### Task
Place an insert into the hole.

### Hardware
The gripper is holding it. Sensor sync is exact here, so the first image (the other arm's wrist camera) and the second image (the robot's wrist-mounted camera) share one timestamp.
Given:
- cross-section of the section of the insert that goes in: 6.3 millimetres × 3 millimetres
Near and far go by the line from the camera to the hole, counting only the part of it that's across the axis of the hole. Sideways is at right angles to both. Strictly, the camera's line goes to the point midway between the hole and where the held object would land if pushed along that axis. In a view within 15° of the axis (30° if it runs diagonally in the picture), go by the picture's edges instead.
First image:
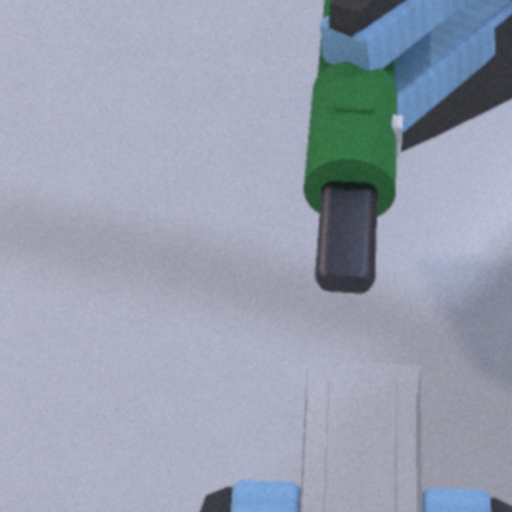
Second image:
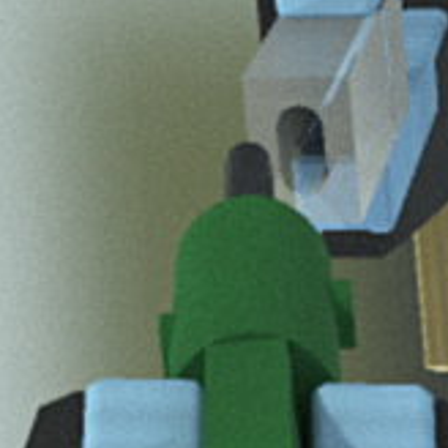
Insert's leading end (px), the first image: (344, 284)
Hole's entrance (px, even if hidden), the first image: (362, 382)
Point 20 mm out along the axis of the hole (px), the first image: (365, 215)
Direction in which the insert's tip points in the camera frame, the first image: [-0.07, 0.63, -0.77]
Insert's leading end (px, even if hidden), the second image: (251, 180)
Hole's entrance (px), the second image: (301, 150)
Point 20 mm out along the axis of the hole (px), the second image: (242, 271)
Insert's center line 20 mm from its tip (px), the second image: (253, 316)
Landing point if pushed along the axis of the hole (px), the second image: (281, 123)
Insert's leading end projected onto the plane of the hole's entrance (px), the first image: (341, 375)
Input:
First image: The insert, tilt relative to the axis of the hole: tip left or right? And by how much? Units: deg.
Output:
1 degree left
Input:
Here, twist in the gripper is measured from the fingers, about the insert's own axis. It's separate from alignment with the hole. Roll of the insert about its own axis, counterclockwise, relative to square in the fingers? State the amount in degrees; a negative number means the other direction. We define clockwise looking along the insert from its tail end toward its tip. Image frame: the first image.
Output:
8
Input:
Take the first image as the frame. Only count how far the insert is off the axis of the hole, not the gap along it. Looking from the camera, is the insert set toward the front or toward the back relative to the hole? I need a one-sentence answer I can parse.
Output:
It is set toward the front.
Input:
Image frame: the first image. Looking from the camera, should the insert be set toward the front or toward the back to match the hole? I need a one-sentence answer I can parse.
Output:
It should be set toward the back.
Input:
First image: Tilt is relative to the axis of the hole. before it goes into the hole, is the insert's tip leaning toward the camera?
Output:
yes
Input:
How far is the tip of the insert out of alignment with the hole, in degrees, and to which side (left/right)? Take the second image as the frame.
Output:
11 degrees, left
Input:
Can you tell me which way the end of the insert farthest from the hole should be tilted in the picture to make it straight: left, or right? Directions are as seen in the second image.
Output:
Left
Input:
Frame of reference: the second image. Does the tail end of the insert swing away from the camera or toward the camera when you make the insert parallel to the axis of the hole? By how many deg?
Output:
5 degrees away
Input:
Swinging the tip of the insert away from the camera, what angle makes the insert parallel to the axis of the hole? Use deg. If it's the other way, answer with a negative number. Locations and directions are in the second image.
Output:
-5
